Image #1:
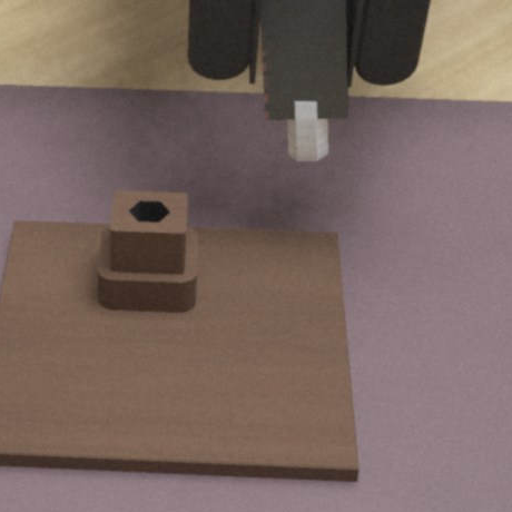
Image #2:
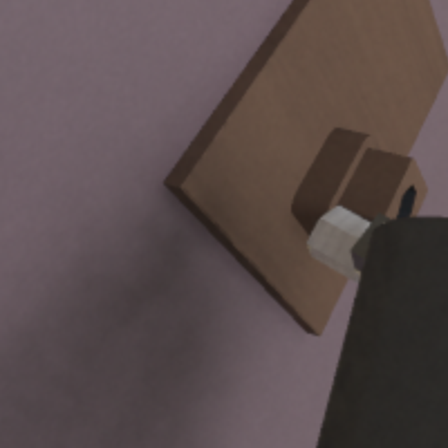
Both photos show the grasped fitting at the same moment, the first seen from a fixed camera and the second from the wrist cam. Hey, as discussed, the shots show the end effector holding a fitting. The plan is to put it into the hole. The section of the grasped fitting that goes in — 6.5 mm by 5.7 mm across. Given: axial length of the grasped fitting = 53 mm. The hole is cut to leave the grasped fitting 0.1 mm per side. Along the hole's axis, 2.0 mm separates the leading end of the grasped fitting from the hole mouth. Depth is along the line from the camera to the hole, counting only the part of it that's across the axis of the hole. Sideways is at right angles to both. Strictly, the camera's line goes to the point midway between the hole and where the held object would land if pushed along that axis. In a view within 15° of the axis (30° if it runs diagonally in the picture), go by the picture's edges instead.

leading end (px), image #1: [308, 154]
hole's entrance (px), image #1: [149, 211]
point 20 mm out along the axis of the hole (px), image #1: [151, 103]
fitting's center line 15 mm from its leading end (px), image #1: [305, 68]
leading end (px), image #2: [323, 229]
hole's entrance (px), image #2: [407, 204]
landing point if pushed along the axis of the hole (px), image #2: [309, 226]
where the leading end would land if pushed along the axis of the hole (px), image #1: [307, 164]
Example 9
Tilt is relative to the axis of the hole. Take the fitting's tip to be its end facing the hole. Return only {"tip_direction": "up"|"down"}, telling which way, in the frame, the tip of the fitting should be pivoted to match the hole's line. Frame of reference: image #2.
{"tip_direction": "down"}
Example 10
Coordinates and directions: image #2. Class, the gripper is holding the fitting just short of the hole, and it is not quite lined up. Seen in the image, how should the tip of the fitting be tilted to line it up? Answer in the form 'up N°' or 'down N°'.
down 13°
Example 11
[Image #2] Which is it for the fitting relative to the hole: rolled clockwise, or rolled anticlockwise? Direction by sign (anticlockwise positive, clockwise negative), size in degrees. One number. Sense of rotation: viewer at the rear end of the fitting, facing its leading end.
-6
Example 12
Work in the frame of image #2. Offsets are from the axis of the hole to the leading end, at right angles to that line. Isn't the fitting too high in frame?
No
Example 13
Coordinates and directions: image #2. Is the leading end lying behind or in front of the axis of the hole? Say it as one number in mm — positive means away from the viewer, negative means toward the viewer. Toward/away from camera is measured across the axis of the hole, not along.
-29.1
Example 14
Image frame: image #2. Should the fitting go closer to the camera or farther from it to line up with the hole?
Farther
